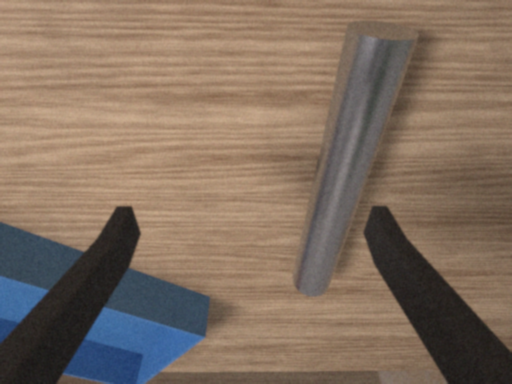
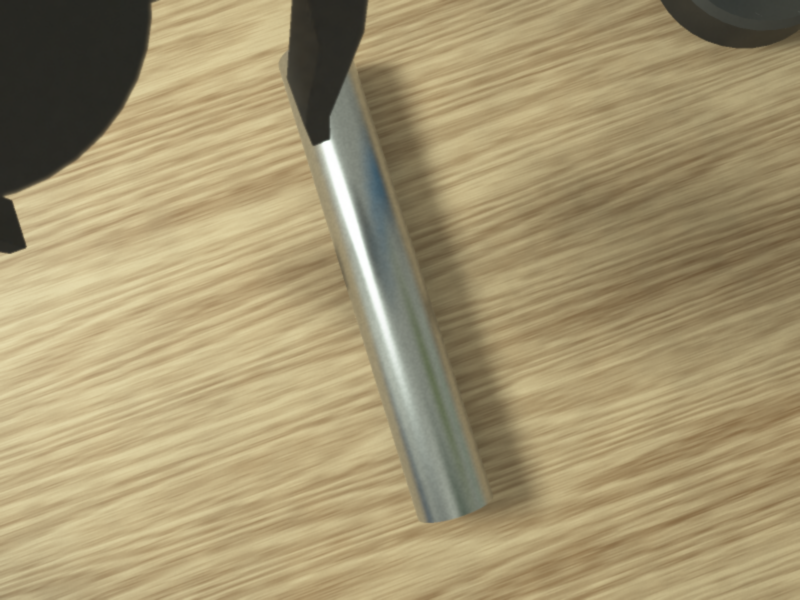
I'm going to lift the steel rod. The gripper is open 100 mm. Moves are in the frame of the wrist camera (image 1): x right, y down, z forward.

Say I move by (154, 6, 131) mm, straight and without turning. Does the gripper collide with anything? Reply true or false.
true
